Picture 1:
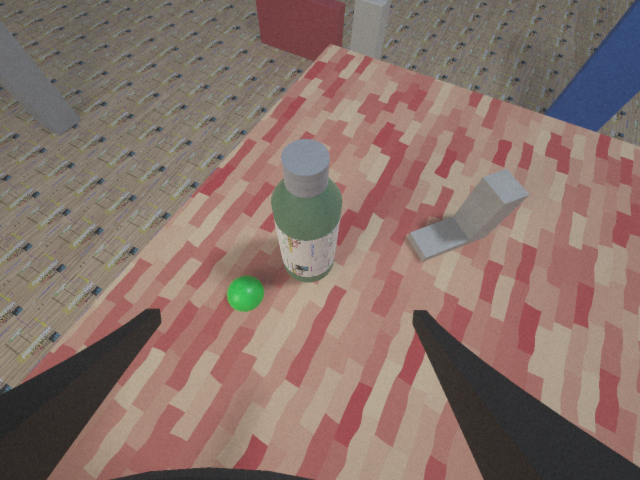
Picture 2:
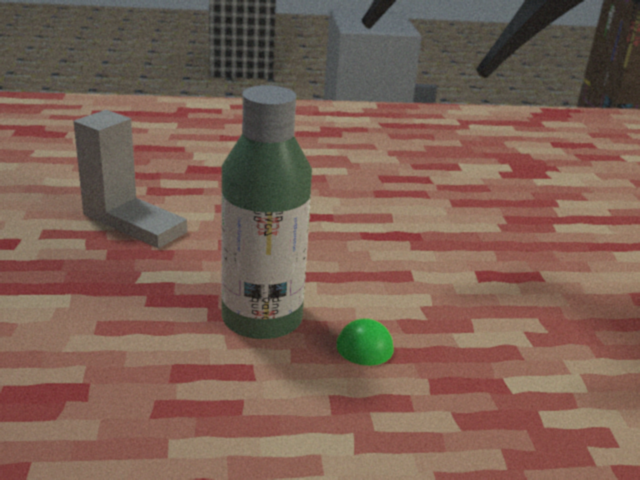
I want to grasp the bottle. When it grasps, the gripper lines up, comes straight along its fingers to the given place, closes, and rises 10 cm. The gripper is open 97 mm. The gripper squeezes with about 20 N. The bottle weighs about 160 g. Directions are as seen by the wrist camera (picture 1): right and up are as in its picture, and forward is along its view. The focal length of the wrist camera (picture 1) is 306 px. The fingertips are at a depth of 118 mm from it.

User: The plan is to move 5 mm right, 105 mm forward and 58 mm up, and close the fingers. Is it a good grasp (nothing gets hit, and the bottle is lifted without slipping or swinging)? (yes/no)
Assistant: yes
